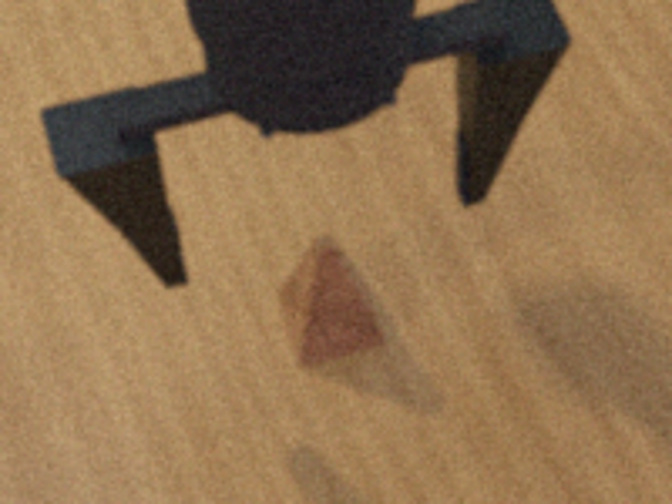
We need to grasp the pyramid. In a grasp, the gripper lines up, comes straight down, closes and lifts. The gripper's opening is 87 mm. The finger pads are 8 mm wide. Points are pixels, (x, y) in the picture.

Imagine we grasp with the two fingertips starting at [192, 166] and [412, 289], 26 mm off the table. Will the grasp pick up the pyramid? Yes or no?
No
